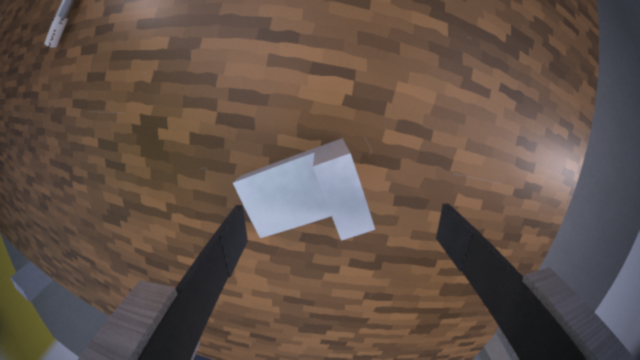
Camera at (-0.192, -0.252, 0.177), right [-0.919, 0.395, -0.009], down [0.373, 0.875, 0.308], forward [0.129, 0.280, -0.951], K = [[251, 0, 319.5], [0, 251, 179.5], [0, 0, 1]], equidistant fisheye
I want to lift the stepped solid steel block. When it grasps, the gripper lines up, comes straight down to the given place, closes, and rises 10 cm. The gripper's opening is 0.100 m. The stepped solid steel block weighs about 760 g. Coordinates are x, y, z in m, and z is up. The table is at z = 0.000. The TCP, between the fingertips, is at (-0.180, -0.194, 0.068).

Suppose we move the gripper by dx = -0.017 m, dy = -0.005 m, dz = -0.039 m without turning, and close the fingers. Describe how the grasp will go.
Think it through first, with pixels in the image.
Open fingertips: (282, 179) and (435, 178)
Their height above the table: 0.029 m
Way in: clear.
The fingers overlap it by 0.023 m from their tips.
Width at the pads: 0.024 m
Once gripped, the pads press on it head-on.
Weight: about 760 g
Center of mass: (313, 189), 0.021 m horizontally from the middle of where it's gripped
The pads can hold that.
Answer: It's held firmly, and lifts cleanly.
